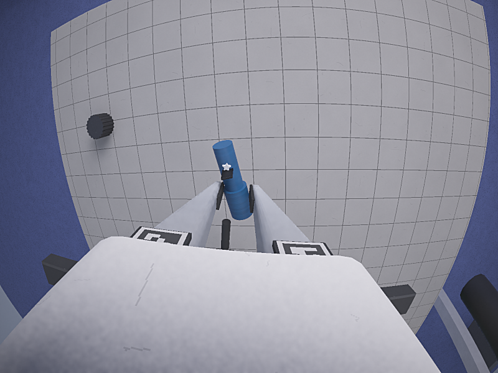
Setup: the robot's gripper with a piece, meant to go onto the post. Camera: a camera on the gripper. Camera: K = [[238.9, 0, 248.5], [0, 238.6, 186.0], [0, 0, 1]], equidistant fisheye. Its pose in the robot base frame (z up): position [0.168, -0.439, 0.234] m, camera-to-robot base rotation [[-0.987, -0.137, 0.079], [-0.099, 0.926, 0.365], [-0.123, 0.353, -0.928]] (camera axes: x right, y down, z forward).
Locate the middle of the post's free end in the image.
[226, 221]
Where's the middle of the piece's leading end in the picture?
[242, 212]
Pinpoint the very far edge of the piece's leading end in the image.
[242, 206]
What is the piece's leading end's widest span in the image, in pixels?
22 px
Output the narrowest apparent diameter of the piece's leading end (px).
14 px
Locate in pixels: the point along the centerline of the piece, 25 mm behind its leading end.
[233, 184]
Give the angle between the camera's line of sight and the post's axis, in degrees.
48 deg
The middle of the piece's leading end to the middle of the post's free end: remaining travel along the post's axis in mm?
13.2 mm
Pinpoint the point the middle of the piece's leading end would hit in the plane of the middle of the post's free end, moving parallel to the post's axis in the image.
[240, 226]
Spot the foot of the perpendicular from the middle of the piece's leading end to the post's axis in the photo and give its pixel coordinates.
[227, 208]
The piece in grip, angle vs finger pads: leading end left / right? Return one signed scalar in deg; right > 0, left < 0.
18
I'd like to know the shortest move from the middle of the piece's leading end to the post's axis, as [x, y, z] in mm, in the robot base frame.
[11.6, -0.8, -2.1]
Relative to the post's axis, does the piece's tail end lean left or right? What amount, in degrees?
left, 18 deg
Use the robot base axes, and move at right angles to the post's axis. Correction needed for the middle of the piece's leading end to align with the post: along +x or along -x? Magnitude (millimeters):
+x, 11.6 mm
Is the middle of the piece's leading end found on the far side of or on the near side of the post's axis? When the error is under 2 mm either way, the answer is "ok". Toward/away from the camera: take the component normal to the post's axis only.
near side
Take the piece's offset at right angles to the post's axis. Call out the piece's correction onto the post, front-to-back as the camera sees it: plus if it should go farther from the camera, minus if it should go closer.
+3.7 mm
